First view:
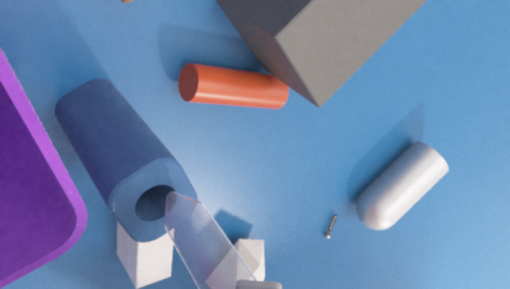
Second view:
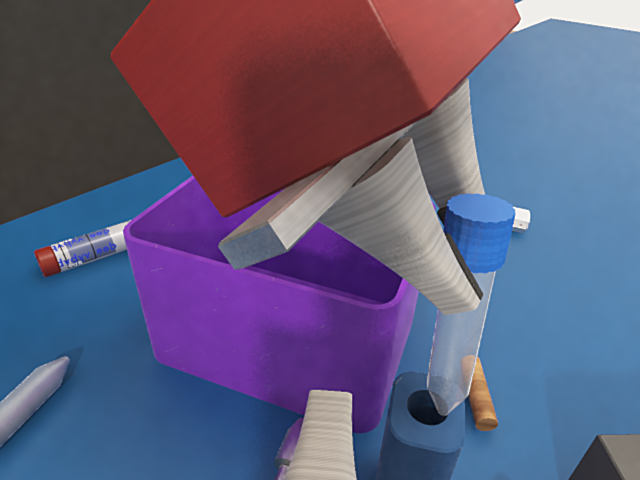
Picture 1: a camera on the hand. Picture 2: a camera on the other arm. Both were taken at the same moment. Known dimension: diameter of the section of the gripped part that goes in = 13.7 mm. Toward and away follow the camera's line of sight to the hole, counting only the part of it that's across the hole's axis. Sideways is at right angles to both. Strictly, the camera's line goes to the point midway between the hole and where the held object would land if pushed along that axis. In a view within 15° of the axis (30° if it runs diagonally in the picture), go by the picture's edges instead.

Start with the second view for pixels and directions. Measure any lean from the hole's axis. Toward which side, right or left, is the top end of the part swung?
left
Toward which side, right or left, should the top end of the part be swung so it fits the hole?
right
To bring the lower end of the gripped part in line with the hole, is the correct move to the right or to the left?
left
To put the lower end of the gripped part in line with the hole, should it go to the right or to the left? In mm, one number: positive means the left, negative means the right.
5
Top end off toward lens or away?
away
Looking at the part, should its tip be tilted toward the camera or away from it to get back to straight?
away
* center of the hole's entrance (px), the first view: [156, 203]
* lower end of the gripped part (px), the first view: [171, 195]
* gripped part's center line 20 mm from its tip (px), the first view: [195, 234]
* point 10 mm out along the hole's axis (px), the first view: [169, 222]
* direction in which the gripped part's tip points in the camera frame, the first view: [-0.48, -0.48, 0.73]
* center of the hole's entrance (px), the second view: [427, 407]
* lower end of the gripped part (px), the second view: [443, 411]
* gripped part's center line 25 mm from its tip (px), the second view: [453, 357]
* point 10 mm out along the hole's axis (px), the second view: [432, 388]
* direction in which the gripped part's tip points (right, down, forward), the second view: [0.00, 0.86, 0.51]
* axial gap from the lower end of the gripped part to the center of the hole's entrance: 0 mm
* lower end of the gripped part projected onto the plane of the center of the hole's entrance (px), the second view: [442, 412]
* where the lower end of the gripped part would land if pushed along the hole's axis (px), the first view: [171, 195]
